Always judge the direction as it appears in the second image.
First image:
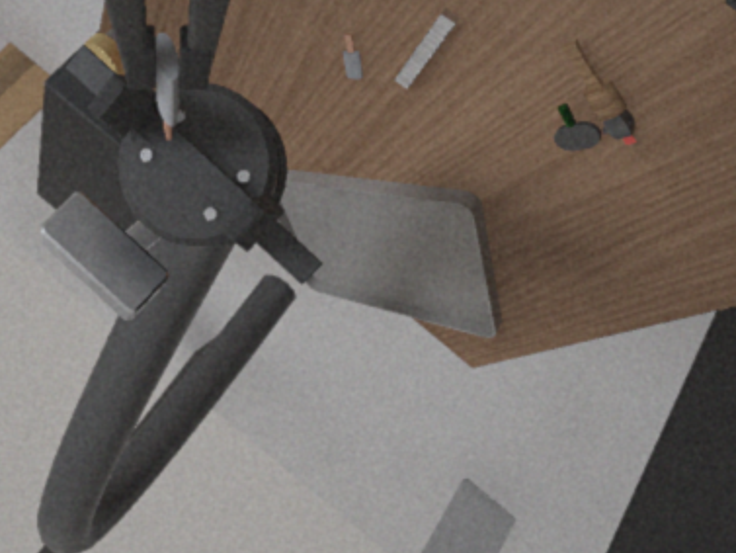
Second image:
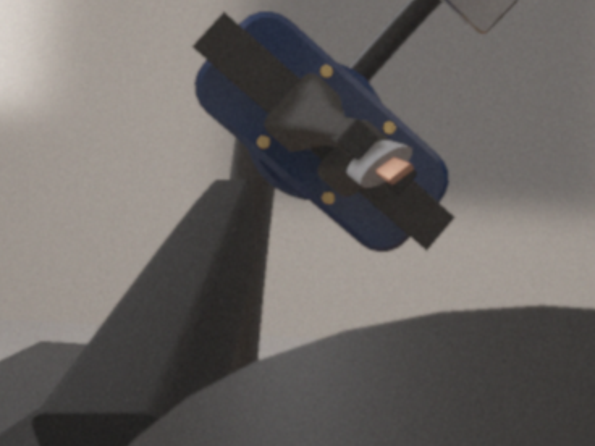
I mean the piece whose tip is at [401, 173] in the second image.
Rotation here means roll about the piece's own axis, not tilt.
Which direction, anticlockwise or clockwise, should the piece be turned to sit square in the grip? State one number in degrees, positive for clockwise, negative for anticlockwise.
-13
